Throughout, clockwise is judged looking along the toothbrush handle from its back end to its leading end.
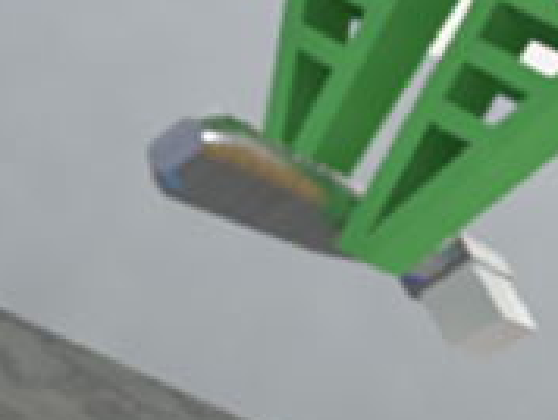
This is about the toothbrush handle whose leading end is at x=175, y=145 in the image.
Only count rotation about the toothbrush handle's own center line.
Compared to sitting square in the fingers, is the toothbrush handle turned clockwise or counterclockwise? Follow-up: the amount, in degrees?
Counterclockwise, 27°
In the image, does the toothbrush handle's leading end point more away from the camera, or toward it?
Toward
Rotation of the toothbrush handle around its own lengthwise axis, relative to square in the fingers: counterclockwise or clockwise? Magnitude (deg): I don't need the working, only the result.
Counterclockwise, 27°
